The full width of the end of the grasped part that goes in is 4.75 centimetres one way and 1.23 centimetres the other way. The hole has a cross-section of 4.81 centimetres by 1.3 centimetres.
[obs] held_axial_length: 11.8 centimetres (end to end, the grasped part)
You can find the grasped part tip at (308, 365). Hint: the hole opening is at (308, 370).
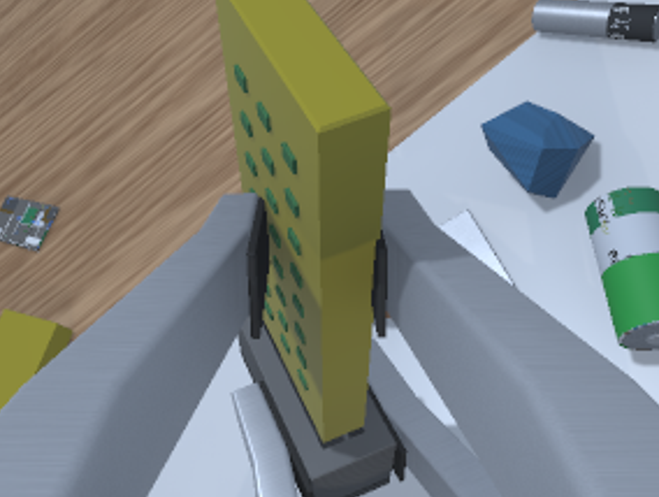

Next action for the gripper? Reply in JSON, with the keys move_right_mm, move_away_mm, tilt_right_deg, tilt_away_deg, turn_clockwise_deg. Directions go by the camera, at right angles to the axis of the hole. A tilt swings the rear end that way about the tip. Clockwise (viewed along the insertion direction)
{"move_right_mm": 0.0, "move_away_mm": 0.0, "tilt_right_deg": 0, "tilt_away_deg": 0, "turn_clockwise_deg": 0}
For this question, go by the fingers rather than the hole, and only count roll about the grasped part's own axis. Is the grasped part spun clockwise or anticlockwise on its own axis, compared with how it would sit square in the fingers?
Anticlockwise
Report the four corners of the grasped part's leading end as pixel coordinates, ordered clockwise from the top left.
(261, 311), (294, 298), (361, 425), (324, 441)
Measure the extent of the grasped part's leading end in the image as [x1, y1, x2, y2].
[261, 298, 361, 441]
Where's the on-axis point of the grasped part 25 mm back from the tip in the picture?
(306, 320)
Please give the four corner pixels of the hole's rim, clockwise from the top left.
(258, 315), (296, 300), (365, 432), (322, 450)
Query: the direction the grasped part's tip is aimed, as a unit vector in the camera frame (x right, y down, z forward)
[0.08, 0.61, 0.79]
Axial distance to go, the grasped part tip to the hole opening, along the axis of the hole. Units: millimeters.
3 mm
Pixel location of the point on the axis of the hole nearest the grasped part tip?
(308, 365)
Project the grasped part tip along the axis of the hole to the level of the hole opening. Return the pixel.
(308, 370)
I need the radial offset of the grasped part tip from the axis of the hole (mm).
0 mm
